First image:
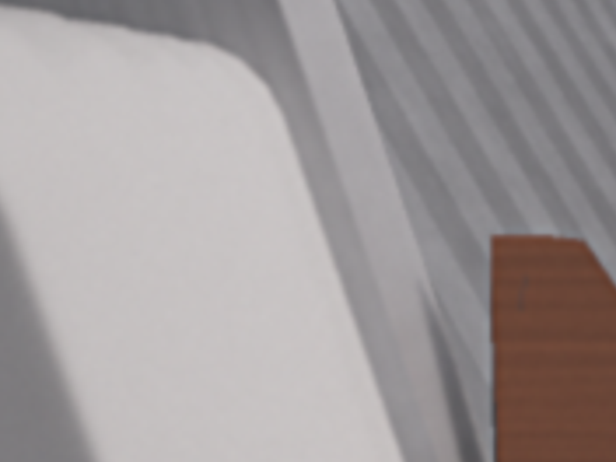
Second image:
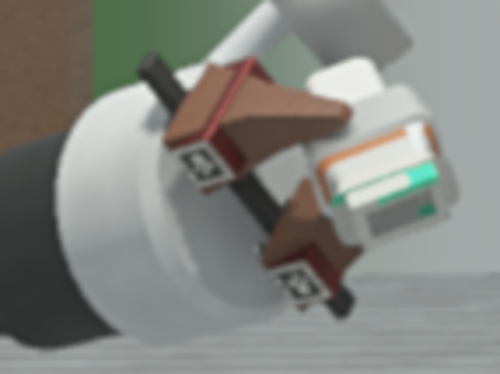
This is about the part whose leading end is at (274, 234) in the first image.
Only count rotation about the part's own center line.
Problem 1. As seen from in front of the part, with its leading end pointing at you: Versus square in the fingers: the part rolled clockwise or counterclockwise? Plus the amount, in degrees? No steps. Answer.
18 degrees clockwise

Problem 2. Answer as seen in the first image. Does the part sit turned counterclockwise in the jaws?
Yes

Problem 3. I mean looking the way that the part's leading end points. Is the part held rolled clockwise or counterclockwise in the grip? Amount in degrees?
18 degrees counterclockwise

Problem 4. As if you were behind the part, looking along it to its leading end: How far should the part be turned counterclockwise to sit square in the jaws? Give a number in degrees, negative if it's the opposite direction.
-18
